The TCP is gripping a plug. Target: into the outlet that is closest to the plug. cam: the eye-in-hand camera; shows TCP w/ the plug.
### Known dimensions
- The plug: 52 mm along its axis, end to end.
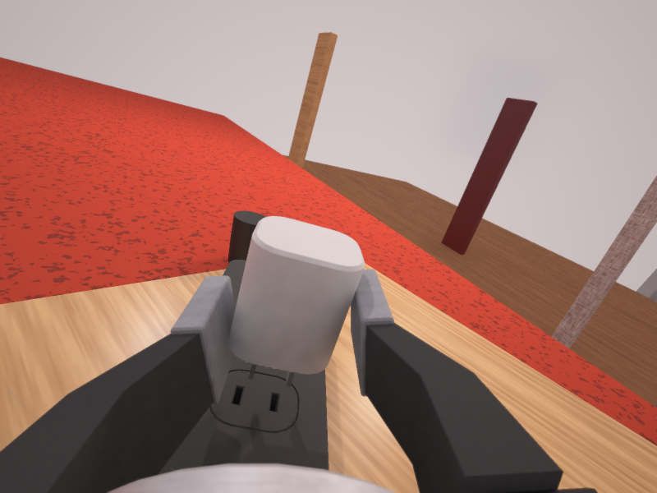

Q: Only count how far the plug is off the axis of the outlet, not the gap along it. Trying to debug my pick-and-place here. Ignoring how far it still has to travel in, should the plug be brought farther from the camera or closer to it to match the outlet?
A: Closer
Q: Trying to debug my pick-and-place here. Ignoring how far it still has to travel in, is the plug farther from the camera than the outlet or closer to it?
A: Farther
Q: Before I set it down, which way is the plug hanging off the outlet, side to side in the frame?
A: Right
